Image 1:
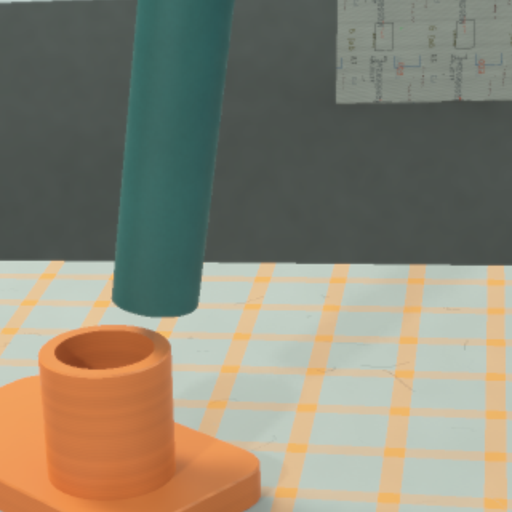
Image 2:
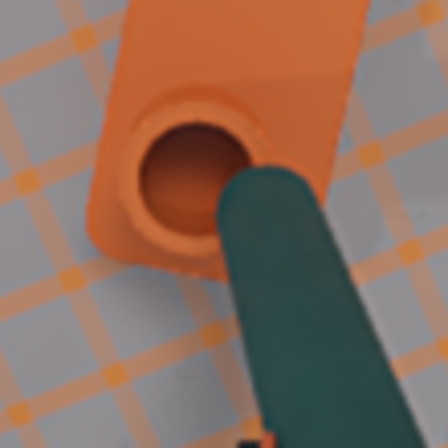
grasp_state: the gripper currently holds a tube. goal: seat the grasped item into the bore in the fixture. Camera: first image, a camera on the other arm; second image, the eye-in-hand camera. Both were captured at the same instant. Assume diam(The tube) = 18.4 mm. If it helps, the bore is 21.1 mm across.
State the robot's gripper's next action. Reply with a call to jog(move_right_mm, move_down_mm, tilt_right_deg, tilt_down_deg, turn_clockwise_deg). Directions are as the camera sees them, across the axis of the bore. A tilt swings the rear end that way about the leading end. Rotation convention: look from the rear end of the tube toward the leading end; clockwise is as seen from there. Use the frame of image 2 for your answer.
jog(-12.2, -5.0, -3, -7, 0)
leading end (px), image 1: (154, 300)
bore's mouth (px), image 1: (104, 349)
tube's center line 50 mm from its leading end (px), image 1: (179, 61)
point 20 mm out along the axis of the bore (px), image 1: (98, 258)
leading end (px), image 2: (267, 214)
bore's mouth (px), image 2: (196, 179)
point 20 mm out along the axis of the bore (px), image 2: (196, 200)
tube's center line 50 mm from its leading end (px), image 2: (302, 320)
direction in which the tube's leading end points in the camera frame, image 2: [-0.15, -0.25, 0.96]
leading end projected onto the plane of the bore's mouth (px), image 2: (265, 206)
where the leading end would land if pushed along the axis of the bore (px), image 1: (156, 333)

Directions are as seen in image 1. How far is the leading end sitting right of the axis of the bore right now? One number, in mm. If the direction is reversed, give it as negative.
11

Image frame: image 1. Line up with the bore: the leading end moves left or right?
left
